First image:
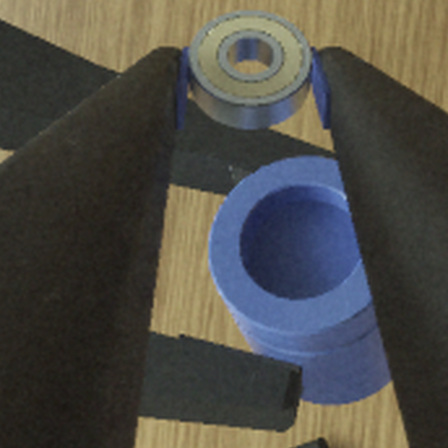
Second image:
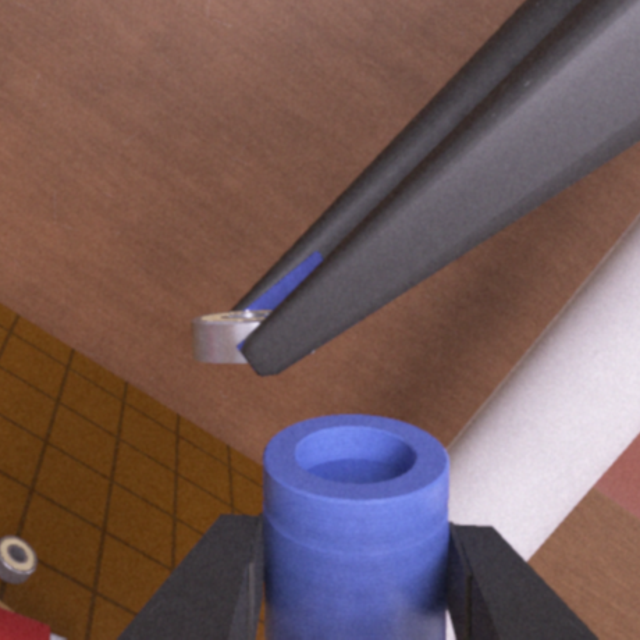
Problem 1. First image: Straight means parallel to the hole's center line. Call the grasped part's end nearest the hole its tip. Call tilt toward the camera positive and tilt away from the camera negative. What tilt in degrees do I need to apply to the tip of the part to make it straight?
+4°
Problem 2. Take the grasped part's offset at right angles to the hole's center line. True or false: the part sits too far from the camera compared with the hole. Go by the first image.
True
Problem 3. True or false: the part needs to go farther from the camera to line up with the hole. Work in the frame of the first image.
False
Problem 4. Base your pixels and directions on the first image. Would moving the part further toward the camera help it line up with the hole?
Yes
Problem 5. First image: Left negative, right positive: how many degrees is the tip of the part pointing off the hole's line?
-13°
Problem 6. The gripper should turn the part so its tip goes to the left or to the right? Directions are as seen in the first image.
So the tip goes to the right.
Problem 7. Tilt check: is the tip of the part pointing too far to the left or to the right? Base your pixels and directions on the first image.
left
